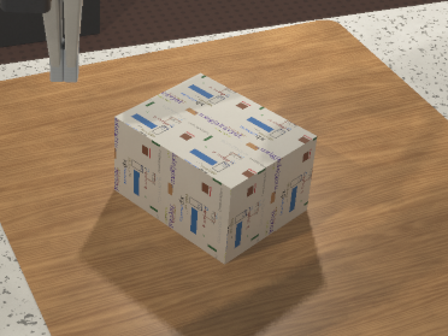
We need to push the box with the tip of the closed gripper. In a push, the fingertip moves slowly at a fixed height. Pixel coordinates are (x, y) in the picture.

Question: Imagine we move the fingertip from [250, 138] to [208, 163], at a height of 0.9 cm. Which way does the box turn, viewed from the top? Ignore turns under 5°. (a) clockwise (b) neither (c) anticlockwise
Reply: c
